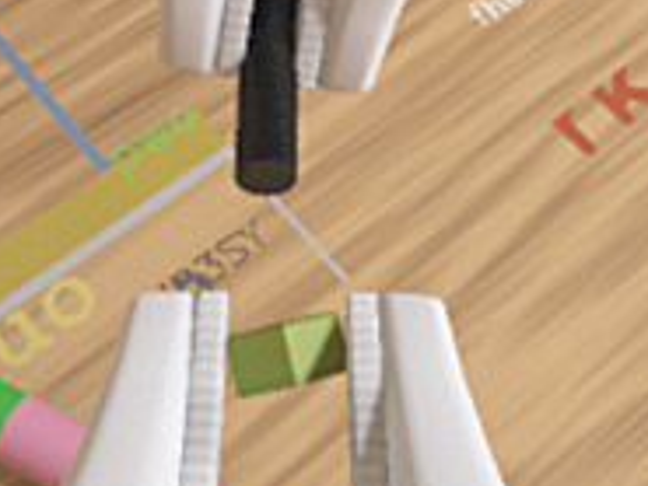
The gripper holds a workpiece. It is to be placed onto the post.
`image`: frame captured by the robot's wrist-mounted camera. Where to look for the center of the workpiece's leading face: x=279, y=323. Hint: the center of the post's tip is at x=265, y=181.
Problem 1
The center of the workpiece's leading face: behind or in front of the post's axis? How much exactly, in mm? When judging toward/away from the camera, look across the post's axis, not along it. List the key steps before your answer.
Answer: Leading end at x=279, y=323, post at x=265, y=181
Gap along the axis ≈ 13.9 mm
Pushed straight on, it lands at x=281, y=184
Its miss has a component of 2.3 px away from the viewer
Scale that way ≈ 5.79 px/mm
Offset = 2.3 / 5.79 = 0.4 mm
So: 0.4 mm behind
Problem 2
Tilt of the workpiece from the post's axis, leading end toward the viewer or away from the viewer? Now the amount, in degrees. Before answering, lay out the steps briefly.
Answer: If it were straight, the workpiece would be seen about 65° from end-on
It's seen about 91° from end-on
Its back end leans 91 - 65 = 26° away from the viewer, so its leading end points toward the viewer
So: 26° toward
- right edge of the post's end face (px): x=297, y=182
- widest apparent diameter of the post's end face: 64 px
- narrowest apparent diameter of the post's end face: 33 px
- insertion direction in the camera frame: [0.00, -0.85, 0.53]
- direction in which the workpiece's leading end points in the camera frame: [-0.24, -0.97, 0.10]
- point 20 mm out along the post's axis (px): x=259, y=389
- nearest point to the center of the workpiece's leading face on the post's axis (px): x=261, y=321
